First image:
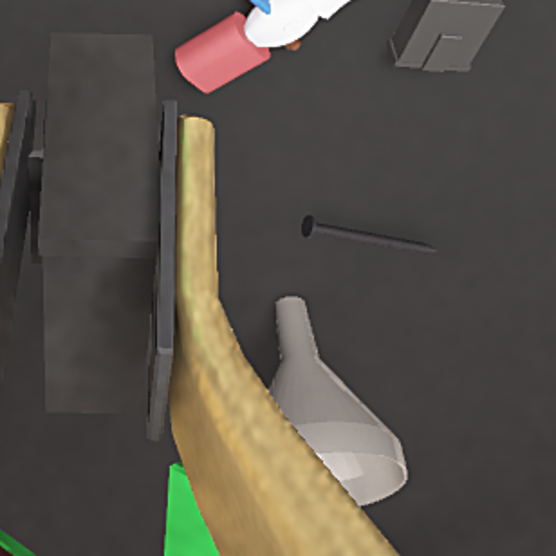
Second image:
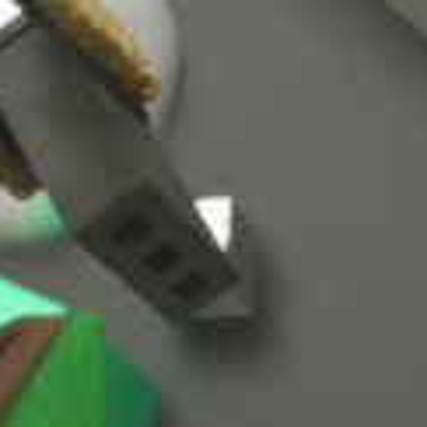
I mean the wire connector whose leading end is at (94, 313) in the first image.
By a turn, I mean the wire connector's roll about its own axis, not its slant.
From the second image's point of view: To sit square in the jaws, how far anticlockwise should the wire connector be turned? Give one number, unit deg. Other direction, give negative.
4
